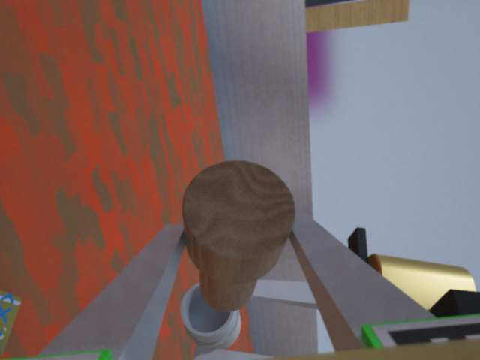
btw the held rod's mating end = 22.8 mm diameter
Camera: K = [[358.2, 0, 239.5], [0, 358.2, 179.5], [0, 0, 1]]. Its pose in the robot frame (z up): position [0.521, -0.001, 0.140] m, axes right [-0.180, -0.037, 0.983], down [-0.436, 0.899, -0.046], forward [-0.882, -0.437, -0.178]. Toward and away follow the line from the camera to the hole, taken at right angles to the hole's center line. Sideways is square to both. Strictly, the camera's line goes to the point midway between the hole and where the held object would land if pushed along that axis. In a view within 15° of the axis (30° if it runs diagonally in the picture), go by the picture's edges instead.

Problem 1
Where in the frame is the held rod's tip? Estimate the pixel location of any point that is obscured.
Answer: [227, 285]
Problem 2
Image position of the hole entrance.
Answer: [207, 307]
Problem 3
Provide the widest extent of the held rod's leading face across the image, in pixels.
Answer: 45 px
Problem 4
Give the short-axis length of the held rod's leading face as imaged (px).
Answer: 44 px
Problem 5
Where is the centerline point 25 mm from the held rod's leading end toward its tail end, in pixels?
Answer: [230, 263]
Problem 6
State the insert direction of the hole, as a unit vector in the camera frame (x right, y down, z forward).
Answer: [0.05, 0.57, 0.82]
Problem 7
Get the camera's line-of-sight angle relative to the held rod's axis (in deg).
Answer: 18 degrees
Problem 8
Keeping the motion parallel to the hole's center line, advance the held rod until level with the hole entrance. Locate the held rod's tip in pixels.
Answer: [231, 304]
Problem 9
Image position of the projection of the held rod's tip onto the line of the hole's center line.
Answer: [199, 288]
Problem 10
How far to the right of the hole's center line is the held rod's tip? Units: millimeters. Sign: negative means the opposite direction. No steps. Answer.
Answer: 11.4
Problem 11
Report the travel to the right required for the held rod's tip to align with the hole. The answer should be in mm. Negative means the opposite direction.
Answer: -11.4
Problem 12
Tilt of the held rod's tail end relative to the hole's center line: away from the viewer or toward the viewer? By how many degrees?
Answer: Toward, 3 degrees
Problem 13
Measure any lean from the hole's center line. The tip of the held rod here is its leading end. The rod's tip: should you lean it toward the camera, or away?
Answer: toward
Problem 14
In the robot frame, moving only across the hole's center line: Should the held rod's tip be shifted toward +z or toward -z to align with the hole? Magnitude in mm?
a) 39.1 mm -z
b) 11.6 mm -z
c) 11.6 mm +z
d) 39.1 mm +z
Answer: b
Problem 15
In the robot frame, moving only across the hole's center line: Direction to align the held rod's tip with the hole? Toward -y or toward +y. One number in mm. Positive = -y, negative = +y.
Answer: -1.7
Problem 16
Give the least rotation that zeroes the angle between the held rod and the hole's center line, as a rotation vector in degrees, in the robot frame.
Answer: [1, 7, 0]
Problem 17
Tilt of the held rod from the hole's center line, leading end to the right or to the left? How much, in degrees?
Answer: Left, 7 degrees
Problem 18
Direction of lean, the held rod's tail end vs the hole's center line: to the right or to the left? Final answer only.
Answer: Right
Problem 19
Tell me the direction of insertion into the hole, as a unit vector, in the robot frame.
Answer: [-0.98, 0.15, -0.12]
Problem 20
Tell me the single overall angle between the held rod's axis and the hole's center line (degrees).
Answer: 7 degrees
